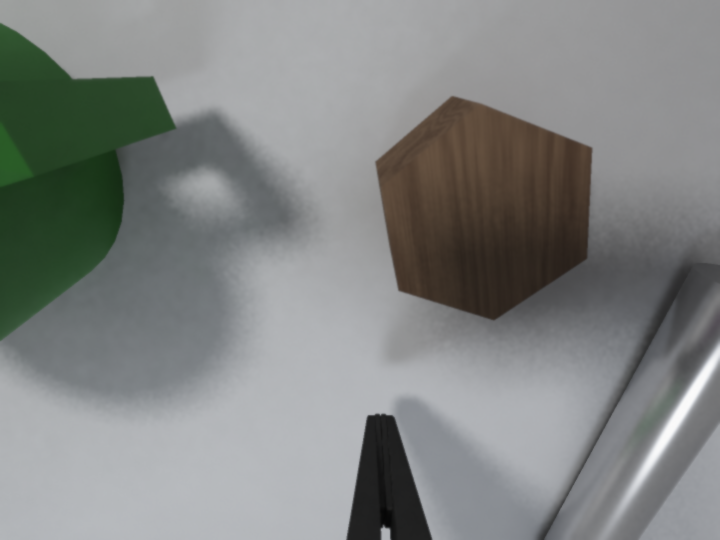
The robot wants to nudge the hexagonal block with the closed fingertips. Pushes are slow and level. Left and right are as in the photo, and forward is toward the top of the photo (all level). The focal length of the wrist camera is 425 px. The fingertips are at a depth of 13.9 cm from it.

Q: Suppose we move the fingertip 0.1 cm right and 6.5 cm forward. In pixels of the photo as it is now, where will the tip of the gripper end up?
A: (387, 235)

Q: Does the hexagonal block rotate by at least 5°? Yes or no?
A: Yes

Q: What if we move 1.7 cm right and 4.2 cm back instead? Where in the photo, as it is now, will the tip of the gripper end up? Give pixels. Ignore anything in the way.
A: (422, 507)

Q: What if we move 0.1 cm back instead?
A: (379, 426)
